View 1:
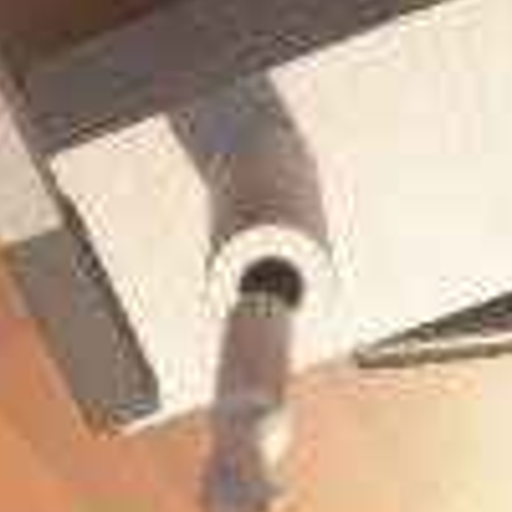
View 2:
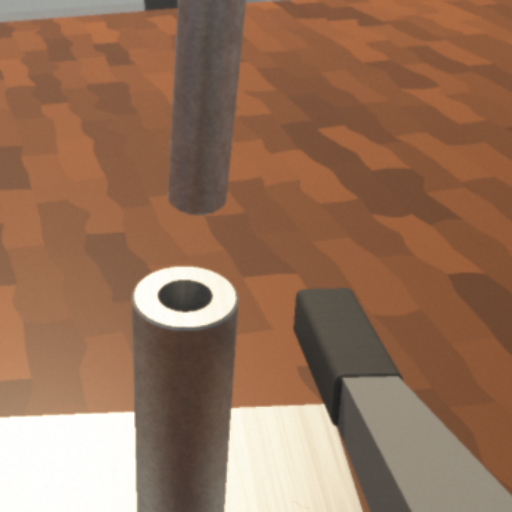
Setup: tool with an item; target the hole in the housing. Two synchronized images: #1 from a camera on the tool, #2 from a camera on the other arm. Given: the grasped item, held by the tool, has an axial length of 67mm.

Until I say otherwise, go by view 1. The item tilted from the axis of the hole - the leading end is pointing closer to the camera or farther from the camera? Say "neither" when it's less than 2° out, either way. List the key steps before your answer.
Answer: If it were straight, the item would be seen about 19° from end-on
It's seen about 19° from end-on
Its rear end leans 19 - 19 = 0°
Answer: neither
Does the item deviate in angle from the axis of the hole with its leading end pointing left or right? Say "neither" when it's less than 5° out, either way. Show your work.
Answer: Leading end at [258, 324]
30 mm back along its center line: [249, 432]
If it were straight, that would be at [263, 434]
The difference has a component of 14.2 px left
At about 11.21 px/mm, that's 14.2 / 11.21 = 1.3 mm
Its rear end leans asin(1.3 / 30) = 2° that way, so its leading end points right
Answer: neither
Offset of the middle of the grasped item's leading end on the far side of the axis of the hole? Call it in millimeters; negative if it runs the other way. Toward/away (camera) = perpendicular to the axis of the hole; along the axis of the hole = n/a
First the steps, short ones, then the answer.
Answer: View 1: leading end at [258, 324], hole at [271, 288]
View 2: leading end at [196, 202], hole at [185, 295]
Let g be the gap along the axis, d the offset away from view 1's camera, and s the offset to the right in view 1
s ≈ -1.5 mm
In view 1 it looks 3.6 mm out along the axis: 0.31 g + 0.95 d + 0.01 s = 3.6
In view 2 it looks 11.8 mm out along the axis: 0.8 g + 0.58 d + 0.13 s = 11.8
Solving: g = 16.0 mm, d = -1.4 mm
Answer: -1.4
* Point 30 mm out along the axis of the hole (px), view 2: [189, 93]
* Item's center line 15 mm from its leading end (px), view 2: [204, 93]
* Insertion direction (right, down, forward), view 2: [0.03, 0.79, 0.61]
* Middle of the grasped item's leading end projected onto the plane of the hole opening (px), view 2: [193, 302]
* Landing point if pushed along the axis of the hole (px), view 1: [257, 277]
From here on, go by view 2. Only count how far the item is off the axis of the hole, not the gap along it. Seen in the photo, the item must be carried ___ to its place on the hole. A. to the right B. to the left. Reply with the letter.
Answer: B
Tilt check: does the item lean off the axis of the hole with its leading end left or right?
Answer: Left
